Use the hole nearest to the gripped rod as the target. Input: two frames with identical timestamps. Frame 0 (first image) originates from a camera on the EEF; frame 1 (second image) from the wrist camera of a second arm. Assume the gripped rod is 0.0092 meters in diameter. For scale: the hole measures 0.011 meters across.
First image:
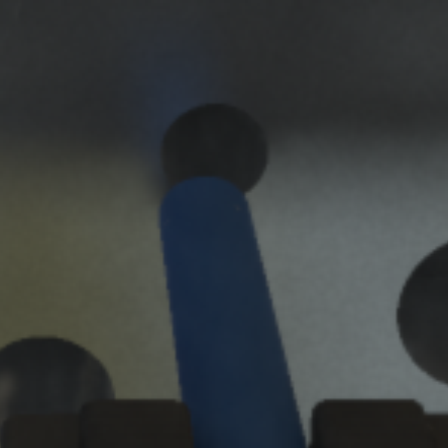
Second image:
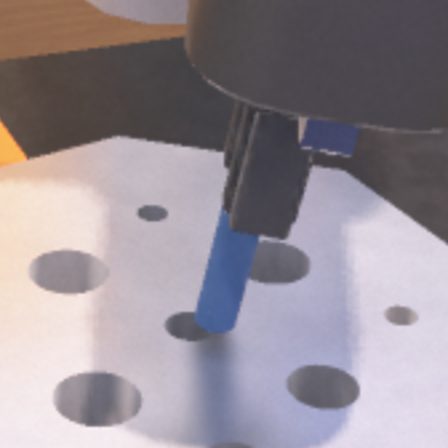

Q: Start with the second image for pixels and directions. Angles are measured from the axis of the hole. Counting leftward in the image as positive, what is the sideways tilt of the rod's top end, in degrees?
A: -7°

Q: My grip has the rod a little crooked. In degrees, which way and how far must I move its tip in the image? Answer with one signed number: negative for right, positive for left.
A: -7°

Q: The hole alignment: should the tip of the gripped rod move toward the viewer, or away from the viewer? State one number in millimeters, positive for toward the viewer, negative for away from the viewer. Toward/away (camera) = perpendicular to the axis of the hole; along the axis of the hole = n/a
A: -1

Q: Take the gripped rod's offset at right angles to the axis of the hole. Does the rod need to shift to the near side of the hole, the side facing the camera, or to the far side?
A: far
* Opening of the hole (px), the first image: (214, 154)
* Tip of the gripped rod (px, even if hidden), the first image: (203, 210)
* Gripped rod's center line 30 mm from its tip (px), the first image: (240, 411)
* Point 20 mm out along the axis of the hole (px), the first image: (238, 244)
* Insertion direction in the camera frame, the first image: [0.06, -0.28, 0.96]
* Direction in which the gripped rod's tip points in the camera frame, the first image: [0.05, -0.39, 0.92]
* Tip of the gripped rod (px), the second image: (214, 323)
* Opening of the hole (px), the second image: (189, 326)
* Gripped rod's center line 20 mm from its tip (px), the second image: (234, 246)
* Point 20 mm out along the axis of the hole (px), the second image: (197, 249)
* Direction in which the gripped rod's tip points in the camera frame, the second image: [-0.12, 0.76, 0.63]
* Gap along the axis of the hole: 2 mm
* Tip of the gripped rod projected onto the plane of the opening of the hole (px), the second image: (213, 331)
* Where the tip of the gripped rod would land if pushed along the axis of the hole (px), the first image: (201, 201)
